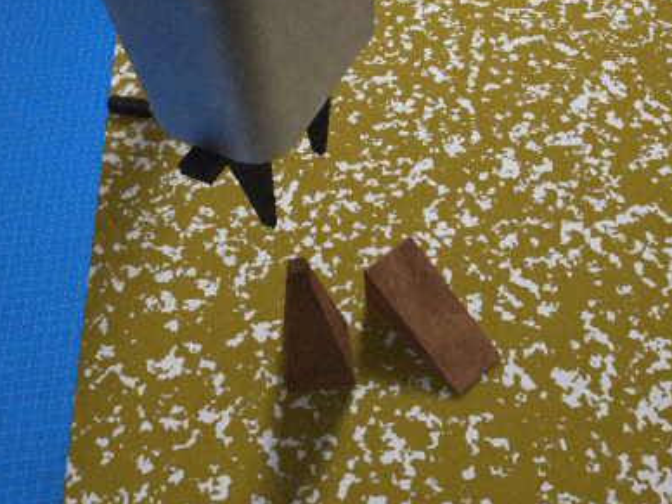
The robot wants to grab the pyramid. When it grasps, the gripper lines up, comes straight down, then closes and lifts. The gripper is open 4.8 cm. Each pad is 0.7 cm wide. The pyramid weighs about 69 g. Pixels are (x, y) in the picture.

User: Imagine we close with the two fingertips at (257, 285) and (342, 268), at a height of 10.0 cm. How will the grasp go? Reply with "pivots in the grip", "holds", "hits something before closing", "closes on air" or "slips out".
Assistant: holds
